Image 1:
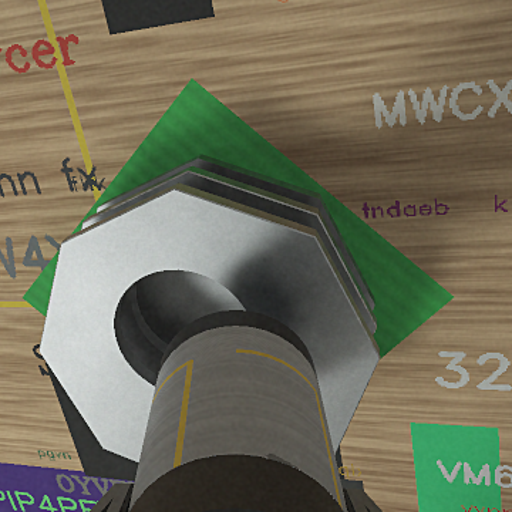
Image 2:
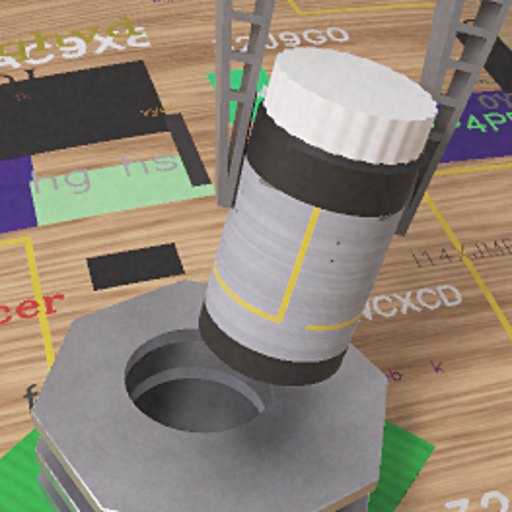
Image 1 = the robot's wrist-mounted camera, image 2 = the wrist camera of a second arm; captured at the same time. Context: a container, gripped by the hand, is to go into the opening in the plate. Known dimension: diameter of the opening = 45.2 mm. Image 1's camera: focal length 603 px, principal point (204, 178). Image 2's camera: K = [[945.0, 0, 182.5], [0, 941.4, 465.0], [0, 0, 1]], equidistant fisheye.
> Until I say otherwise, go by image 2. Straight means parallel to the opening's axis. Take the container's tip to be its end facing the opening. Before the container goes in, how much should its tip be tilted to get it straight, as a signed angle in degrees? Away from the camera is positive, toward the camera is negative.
+5.2°
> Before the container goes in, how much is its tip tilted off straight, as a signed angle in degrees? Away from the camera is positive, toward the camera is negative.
-5.2°
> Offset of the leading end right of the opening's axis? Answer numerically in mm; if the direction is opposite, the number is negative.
19.5
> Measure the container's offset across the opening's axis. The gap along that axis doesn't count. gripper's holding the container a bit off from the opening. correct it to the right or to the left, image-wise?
to the left
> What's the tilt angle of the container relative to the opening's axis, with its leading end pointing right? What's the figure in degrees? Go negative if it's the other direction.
-8.6
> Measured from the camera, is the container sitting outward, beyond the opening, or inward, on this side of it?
Outward
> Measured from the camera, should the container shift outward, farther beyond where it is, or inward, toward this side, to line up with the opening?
Inward
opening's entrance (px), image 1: (182, 335)
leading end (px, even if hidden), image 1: (236, 377)
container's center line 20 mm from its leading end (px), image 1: (237, 423)
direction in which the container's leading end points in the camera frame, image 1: [0.05, -0.26, 0.96]
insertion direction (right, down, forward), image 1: [0.21, -0.31, 0.93]
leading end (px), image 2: (269, 341)
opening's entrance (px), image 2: (199, 377)
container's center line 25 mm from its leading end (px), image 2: (293, 271)
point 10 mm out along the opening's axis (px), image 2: (201, 353)
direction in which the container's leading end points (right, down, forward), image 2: [-0.21, 0.69, 0.70]
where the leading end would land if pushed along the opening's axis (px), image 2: (263, 379)
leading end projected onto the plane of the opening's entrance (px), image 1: (245, 345)
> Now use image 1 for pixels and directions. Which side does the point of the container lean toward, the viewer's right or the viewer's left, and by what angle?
The viewer's left, 8.0°
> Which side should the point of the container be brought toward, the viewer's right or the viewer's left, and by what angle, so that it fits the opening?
The viewer's right, 8.0°
